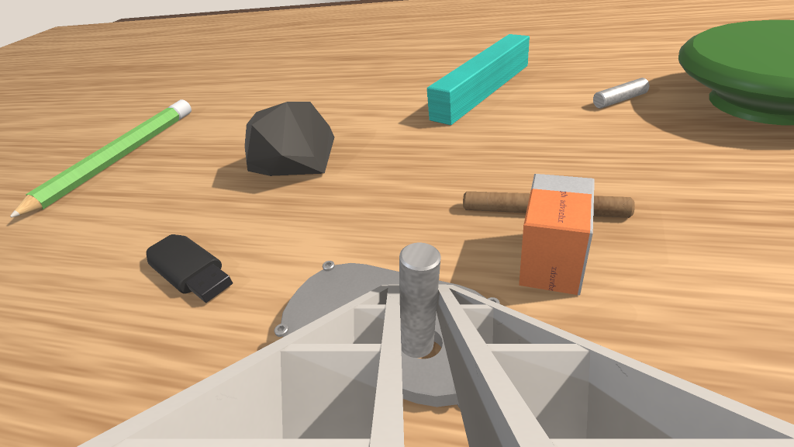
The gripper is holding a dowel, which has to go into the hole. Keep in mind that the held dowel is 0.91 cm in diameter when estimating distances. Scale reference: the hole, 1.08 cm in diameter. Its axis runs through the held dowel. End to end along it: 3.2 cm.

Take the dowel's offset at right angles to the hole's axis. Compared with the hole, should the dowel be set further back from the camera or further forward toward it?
Further back
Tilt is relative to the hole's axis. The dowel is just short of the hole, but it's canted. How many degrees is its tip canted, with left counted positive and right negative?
+7°
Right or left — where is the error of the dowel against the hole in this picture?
Left
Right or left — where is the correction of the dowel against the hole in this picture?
Right
